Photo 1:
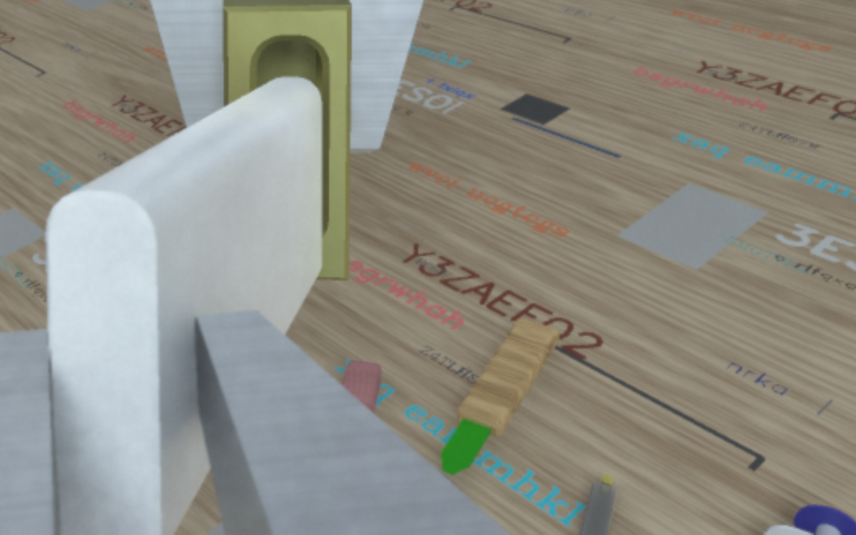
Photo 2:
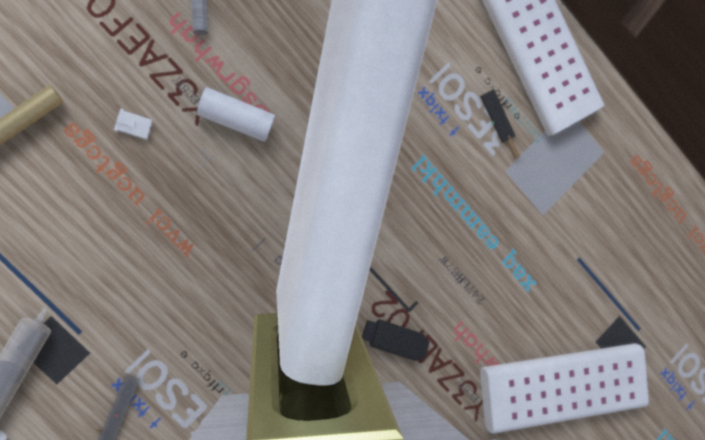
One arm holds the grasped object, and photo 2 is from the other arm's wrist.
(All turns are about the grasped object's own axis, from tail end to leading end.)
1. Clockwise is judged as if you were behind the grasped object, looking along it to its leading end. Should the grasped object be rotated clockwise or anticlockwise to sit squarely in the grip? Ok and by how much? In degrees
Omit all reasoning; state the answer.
Anticlockwise, 3°

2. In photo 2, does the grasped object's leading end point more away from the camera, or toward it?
Away

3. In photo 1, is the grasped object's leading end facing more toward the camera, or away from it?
Away

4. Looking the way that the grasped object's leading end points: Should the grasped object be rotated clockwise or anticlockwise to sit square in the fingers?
Anticlockwise

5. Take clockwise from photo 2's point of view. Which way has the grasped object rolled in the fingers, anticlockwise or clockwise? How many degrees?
Clockwise, 3°

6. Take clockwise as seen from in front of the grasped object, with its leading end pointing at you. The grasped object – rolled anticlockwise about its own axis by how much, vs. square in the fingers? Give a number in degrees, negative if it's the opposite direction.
3
